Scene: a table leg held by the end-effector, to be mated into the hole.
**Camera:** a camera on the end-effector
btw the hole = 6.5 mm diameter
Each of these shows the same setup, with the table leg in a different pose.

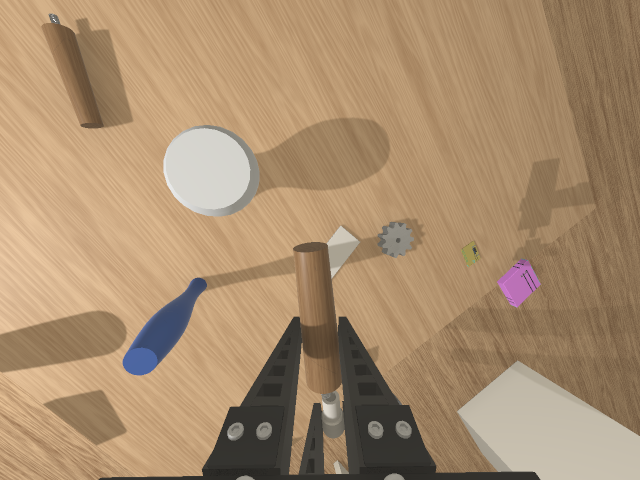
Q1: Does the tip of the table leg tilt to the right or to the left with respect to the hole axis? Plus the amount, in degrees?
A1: 0 deg
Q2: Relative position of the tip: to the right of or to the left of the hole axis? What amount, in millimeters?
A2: left, 2.4 mm

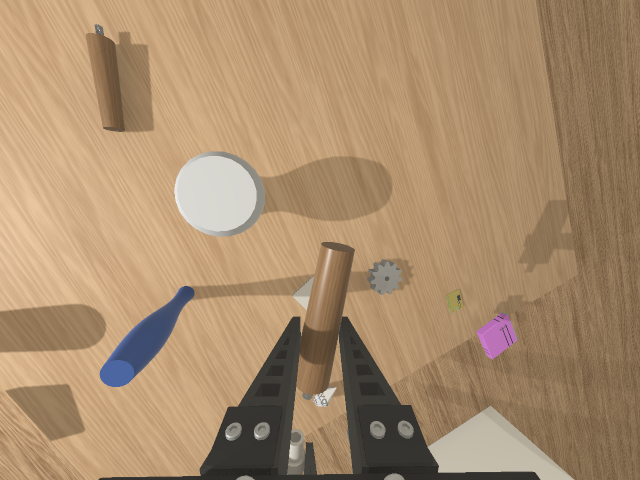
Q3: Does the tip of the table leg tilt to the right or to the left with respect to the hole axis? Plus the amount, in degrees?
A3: left, 6 deg
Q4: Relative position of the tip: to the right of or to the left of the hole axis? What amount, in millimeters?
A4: right, 5.4 mm

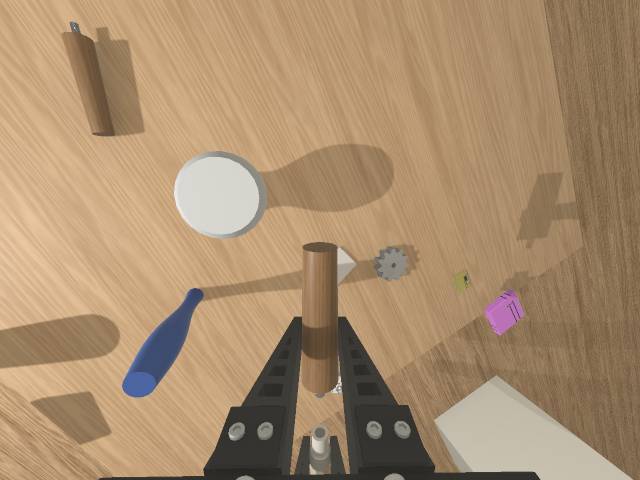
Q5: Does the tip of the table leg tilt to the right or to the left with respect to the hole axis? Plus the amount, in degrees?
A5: 0 deg
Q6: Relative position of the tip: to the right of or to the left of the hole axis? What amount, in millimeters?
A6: 0.0 mm

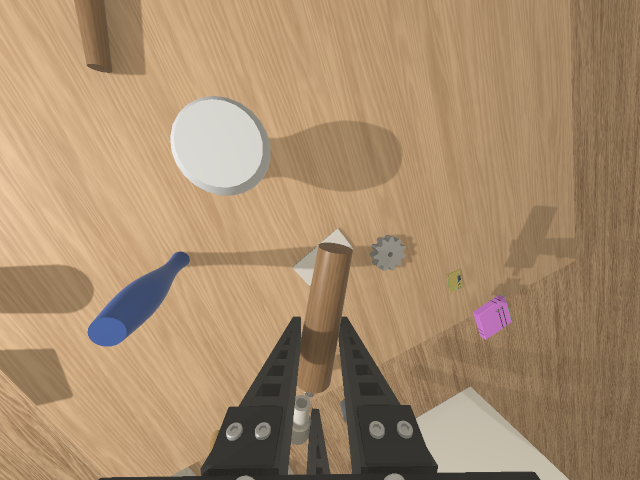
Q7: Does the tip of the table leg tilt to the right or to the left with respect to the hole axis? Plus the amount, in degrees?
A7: left, 2 deg
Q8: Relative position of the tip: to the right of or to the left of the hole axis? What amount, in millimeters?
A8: right, 3.7 mm

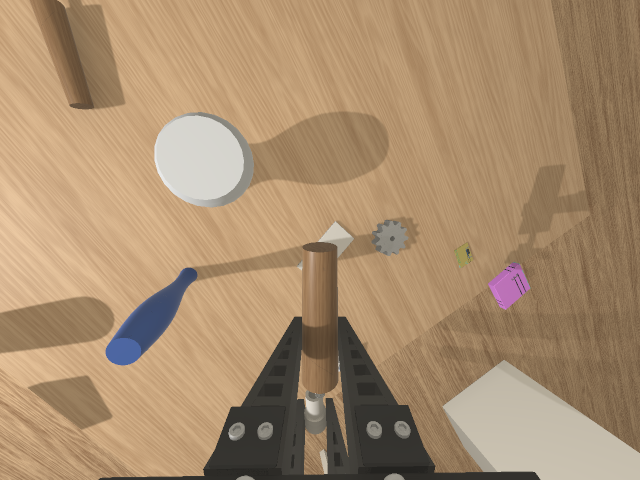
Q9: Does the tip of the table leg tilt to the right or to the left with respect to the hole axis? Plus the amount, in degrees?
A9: left, 3 deg
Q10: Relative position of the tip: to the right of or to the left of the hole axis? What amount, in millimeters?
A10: right, 3.4 mm

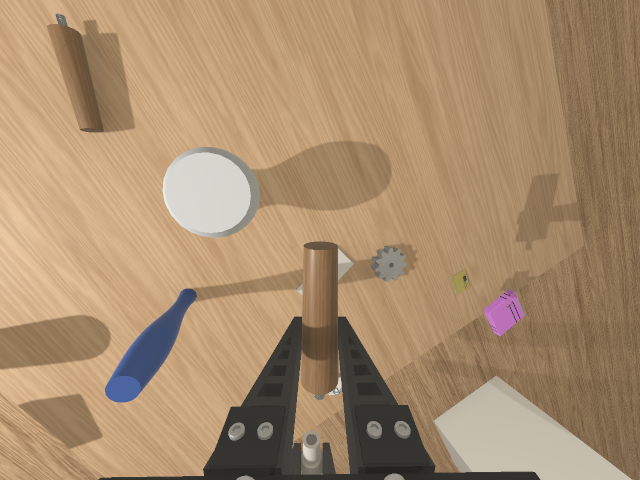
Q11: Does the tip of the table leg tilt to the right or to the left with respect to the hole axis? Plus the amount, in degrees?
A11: 0 deg
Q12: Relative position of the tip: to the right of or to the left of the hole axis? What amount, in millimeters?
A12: right, 4.9 mm

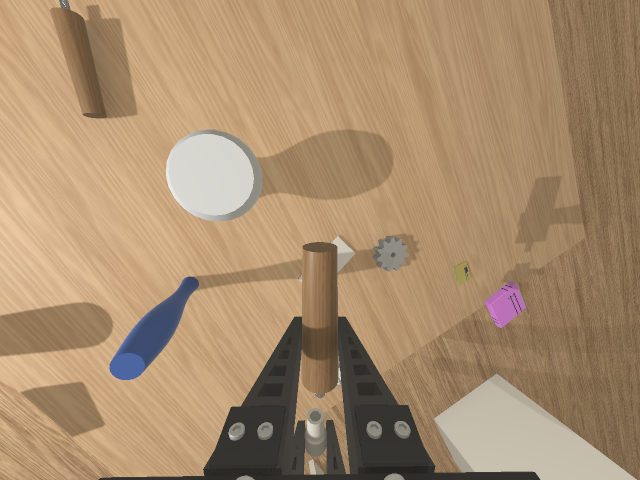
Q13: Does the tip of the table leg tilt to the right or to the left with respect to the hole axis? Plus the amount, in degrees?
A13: 0 deg
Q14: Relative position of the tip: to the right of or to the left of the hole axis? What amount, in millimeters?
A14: right, 2.7 mm

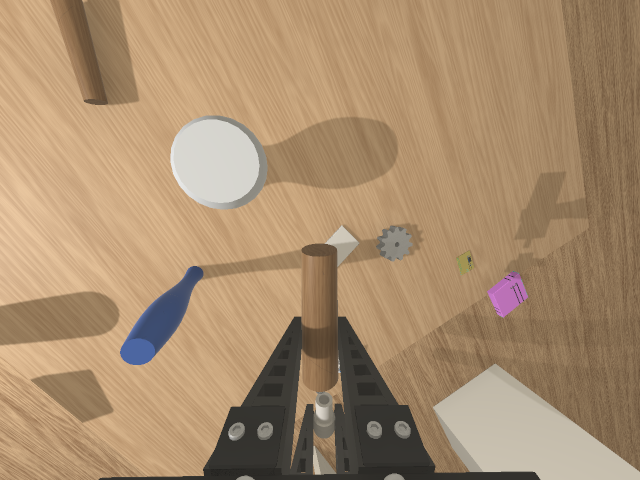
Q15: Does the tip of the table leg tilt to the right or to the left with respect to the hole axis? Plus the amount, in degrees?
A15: 0 deg
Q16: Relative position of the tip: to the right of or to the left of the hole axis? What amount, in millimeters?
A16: left, 2.3 mm
